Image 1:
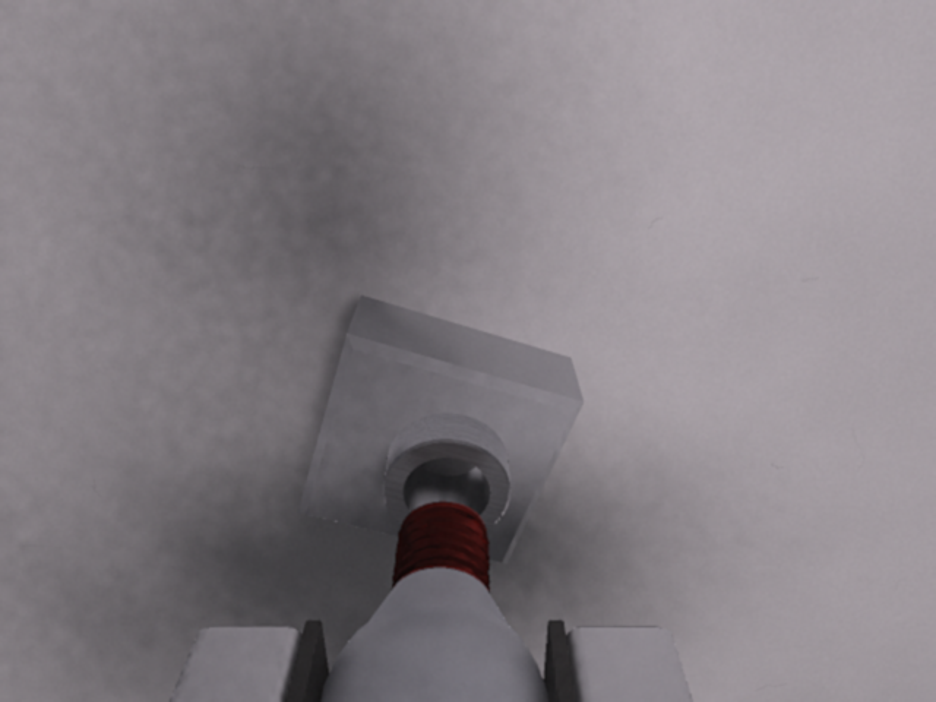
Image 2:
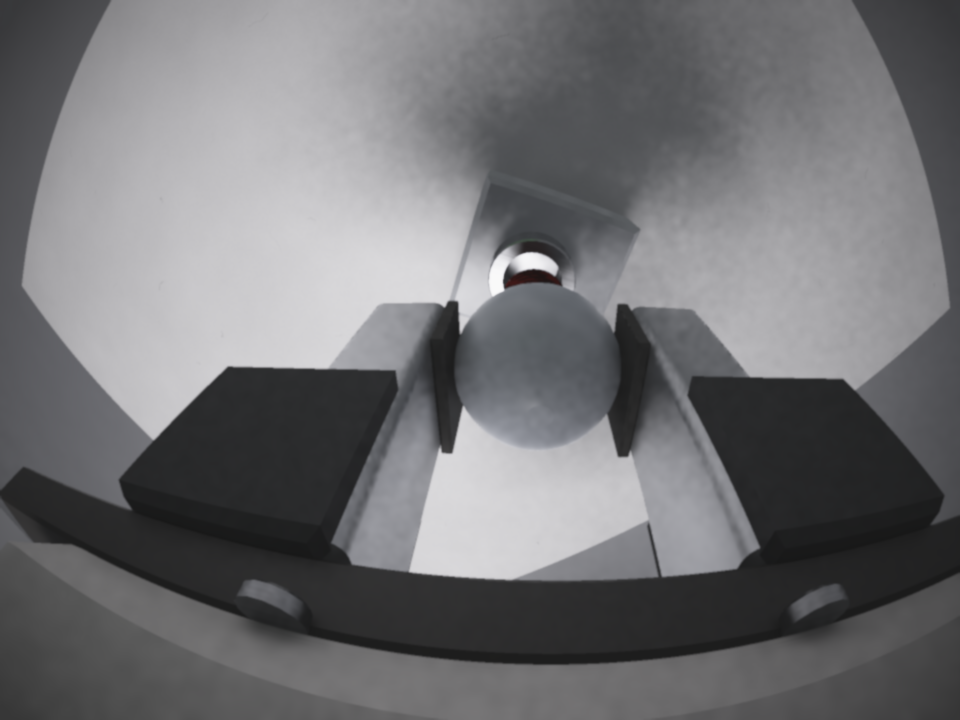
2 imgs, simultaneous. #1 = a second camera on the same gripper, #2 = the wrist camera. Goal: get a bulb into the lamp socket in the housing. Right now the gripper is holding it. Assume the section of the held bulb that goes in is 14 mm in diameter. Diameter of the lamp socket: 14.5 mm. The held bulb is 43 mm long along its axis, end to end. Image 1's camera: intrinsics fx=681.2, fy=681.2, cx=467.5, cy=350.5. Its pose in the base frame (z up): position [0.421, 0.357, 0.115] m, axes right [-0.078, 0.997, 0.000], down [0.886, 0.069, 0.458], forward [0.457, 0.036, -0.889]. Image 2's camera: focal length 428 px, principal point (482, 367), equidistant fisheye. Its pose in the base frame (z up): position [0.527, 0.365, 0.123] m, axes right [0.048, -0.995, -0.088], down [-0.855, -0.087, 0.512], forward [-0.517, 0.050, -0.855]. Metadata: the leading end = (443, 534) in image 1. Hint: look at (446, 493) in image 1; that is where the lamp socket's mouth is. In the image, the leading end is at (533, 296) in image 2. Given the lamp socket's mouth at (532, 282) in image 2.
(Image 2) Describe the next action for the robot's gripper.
It's lined up and straight, so guide it straight in.
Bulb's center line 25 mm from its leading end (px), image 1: (436, 679)
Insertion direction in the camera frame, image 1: [0.00, -0.46, 0.89]
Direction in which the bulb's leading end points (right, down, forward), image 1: [0.00, -0.46, 0.89]
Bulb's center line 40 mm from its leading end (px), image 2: (539, 403)
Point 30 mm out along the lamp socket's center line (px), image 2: (535, 338)
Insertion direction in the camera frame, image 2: [0.09, -0.51, 0.85]
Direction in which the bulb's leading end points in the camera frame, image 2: [0.09, -0.51, 0.85]
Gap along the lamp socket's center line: 9.7 mm
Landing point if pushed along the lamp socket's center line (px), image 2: (533, 282)
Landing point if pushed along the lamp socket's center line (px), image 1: (445, 493)
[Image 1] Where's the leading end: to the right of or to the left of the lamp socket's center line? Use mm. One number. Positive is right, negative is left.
-0.2
